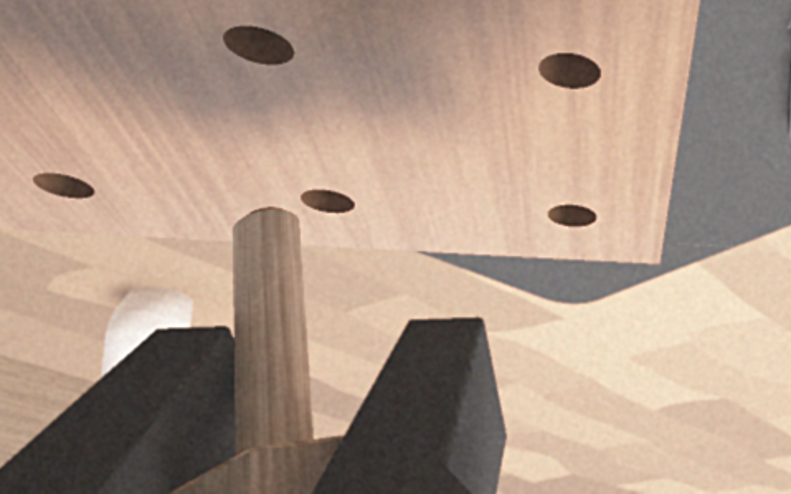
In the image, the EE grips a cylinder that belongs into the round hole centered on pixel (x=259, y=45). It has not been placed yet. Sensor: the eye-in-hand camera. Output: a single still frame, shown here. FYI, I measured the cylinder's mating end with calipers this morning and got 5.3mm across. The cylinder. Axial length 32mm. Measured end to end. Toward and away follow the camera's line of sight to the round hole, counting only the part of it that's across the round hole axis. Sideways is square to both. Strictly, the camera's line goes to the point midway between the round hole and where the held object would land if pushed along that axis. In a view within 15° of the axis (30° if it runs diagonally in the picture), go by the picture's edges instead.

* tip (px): (266, 217)
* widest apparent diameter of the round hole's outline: 74 px
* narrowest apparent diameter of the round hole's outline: 36 px
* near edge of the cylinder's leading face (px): (269, 206)
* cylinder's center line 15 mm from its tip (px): (272, 375)
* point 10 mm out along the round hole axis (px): (215, 142)
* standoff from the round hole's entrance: 11.0 mm
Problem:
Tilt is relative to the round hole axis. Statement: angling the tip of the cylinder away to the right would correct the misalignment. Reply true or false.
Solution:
true
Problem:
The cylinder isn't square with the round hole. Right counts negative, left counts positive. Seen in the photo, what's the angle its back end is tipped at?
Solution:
-18°
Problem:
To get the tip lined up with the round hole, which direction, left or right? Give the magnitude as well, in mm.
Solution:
5.9 mm left
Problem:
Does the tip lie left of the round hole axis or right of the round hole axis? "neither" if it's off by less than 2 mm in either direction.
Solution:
right
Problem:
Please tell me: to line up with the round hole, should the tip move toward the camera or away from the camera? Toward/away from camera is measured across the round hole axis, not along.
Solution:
toward
